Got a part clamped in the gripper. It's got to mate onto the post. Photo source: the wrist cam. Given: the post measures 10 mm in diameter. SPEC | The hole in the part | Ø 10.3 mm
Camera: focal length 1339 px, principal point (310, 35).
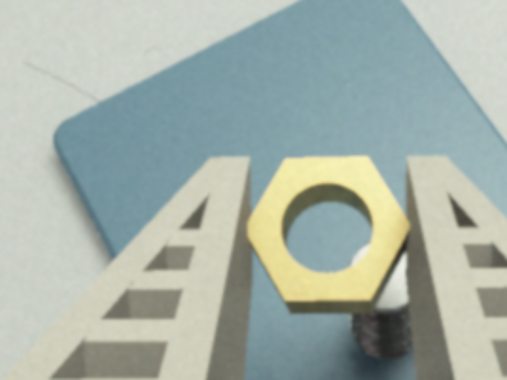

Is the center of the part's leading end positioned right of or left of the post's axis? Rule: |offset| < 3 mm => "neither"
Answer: left

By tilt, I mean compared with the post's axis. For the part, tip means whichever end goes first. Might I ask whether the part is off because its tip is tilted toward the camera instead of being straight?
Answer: No

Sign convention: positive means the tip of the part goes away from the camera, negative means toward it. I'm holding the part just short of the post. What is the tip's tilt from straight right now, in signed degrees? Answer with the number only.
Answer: 9

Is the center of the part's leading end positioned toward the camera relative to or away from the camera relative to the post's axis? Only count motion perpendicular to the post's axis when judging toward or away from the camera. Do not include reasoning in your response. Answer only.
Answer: toward

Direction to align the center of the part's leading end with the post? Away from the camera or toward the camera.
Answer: away

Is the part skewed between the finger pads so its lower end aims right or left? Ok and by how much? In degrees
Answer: right, 3°
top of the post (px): (385, 274)
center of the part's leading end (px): (330, 245)
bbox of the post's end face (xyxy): [348, 238, 423, 310]
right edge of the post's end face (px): (423, 271)
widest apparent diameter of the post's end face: 76 px
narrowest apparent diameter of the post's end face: 72 px
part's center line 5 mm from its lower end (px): (328, 234)
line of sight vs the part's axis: 13°
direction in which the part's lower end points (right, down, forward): [0.06, 0.37, 0.93]
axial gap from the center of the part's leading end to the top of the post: 13.8 mm
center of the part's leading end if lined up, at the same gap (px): (384, 230)
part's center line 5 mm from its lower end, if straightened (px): (328, 228)
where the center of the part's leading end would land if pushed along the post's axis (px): (335, 287)
